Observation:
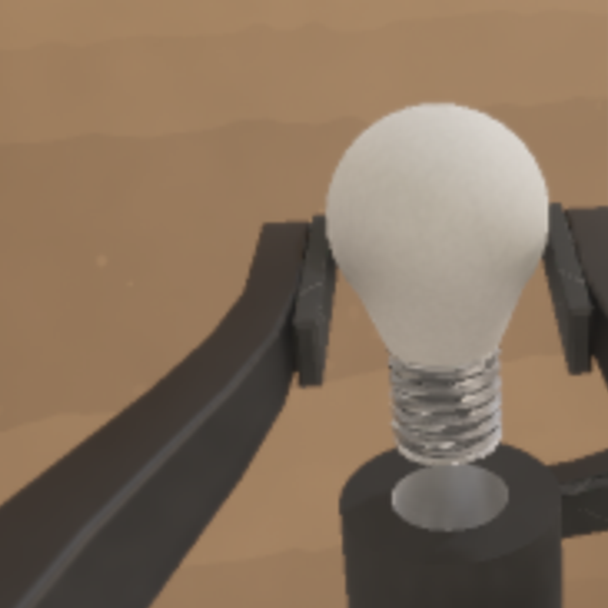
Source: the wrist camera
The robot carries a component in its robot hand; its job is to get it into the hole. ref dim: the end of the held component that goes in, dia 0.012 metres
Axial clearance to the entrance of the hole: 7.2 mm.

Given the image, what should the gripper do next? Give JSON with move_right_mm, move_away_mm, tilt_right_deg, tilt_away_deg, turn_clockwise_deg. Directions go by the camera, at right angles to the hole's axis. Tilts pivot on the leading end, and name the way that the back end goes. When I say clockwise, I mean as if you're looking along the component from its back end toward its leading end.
{"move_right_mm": 0.0, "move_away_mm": 0.1, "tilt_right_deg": 0, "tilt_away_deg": 0, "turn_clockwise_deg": 0}
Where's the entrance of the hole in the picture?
(450, 495)
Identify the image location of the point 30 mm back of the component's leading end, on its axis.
(435, 175)
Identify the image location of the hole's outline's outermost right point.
(508, 493)
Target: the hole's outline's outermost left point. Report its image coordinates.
(391, 498)
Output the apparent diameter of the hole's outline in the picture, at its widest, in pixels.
117 px
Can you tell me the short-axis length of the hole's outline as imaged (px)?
66 px
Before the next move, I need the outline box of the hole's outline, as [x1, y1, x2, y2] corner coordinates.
[392, 463, 508, 530]
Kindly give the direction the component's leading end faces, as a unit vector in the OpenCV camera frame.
[0.04, 0.93, 0.35]
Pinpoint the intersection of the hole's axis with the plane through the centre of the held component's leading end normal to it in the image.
(447, 438)
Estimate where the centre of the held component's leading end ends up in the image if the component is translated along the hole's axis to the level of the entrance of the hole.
(450, 496)
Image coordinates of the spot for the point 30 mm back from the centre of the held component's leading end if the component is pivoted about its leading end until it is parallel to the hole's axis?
(435, 175)
